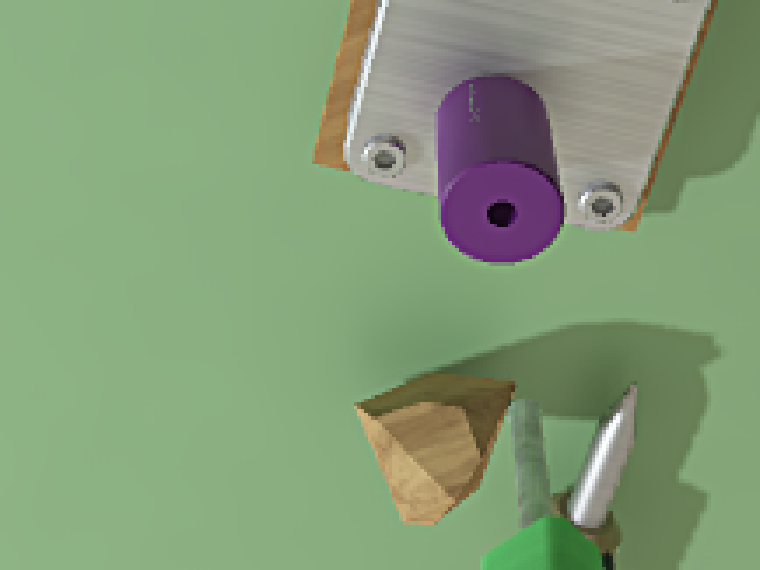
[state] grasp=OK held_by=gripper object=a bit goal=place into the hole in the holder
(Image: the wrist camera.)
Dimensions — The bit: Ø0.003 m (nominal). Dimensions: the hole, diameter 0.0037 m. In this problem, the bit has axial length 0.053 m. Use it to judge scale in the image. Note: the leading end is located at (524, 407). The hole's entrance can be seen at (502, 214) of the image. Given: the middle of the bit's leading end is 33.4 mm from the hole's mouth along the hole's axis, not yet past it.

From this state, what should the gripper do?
It's lined up and straight, so guide it straight in.

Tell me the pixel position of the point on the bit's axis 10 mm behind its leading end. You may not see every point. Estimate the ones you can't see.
(532, 482)

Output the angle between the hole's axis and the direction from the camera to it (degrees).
35 deg

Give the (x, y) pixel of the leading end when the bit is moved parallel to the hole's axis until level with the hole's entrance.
(502, 214)

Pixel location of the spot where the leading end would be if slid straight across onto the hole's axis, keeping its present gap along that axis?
(524, 407)
